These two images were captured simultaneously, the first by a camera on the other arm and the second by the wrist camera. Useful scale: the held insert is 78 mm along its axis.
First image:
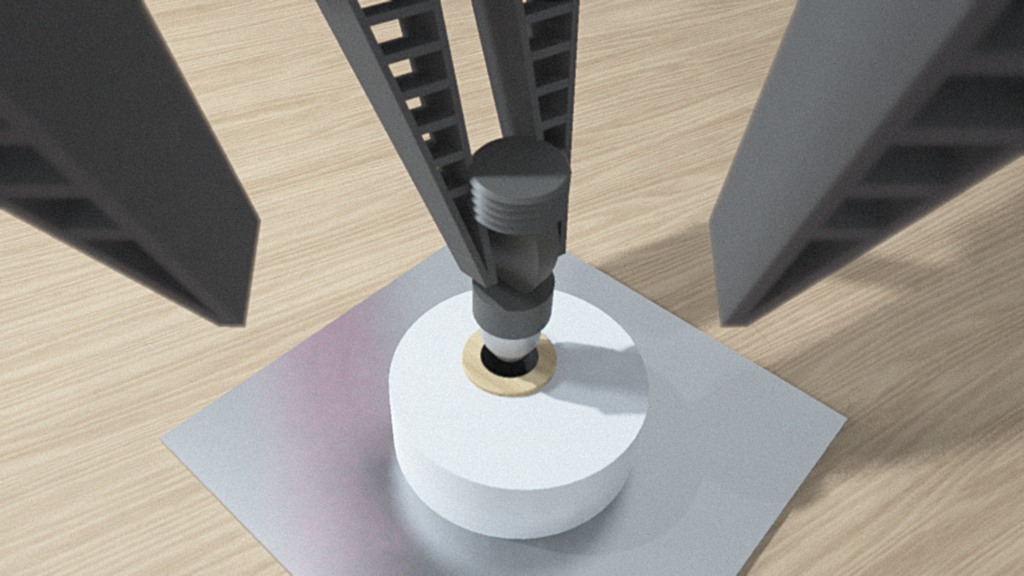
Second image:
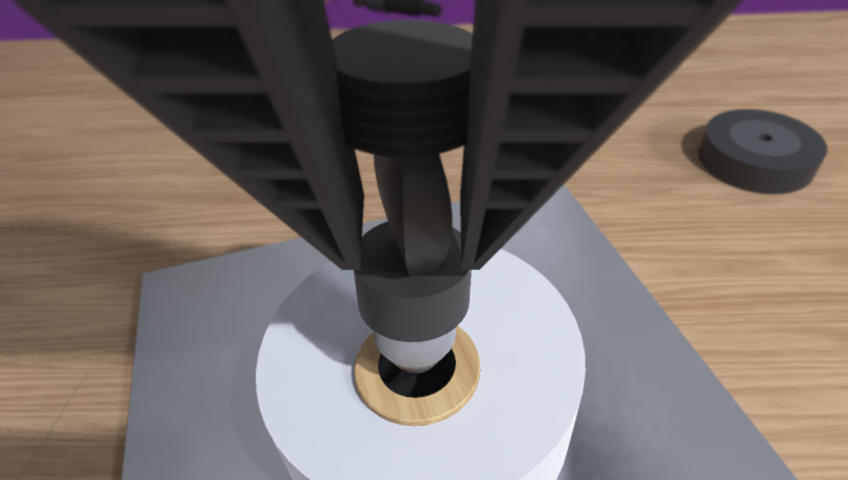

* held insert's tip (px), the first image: (510, 348)
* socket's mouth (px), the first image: (509, 355)
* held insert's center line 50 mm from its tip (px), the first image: (515, 242)
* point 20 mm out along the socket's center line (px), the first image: (512, 314)
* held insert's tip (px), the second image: (415, 354)
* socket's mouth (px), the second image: (416, 363)
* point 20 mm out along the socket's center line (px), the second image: (411, 313)
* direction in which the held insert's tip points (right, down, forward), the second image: [0.00, 0.75, 0.66]
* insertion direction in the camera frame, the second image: [0.04, 0.72, 0.69]
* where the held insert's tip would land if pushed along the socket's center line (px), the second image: (416, 363)
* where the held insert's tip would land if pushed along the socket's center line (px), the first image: (509, 355)

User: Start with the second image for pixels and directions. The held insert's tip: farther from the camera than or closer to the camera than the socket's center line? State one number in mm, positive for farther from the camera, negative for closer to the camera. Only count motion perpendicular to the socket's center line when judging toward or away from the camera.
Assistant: 0

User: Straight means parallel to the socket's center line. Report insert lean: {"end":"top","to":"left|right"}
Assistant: {"end":"top","to":"right"}

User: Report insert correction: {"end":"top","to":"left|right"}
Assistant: {"end":"top","to":"left"}

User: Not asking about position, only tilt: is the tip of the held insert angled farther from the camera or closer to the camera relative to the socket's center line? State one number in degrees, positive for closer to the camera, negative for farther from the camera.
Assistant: 2
